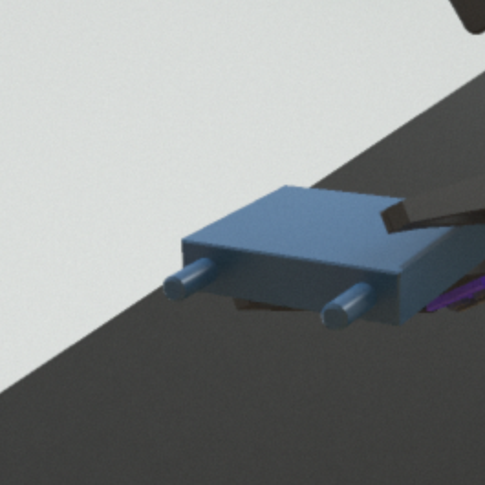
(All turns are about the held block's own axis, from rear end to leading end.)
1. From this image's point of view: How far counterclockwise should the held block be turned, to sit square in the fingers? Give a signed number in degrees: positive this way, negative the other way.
32
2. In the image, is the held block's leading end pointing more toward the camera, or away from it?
Toward
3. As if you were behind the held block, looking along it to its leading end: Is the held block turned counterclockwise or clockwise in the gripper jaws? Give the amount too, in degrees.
Counterclockwise, 32°
